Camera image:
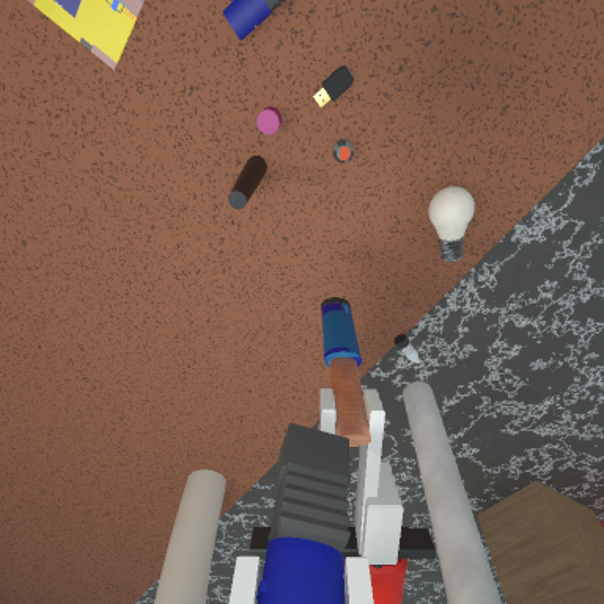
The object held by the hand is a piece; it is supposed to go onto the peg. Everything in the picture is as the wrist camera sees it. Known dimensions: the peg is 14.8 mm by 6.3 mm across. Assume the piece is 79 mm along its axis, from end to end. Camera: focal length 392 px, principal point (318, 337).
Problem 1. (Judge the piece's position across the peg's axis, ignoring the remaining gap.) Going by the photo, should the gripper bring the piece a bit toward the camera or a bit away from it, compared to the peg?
A bit away from the camera, 2.4 mm.
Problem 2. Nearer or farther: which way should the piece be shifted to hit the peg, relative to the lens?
Farther
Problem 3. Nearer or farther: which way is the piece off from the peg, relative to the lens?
Nearer
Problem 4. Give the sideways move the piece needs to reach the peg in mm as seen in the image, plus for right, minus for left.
+16.1 mm
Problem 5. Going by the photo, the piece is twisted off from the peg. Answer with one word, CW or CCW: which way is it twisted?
CW
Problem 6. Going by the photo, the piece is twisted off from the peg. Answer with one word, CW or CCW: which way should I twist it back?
CCW
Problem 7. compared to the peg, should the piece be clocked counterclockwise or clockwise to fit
counterclockwise
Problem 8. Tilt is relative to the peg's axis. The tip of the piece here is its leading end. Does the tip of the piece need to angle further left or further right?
Further left
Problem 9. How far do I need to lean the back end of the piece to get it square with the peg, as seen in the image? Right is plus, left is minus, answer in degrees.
3.4°
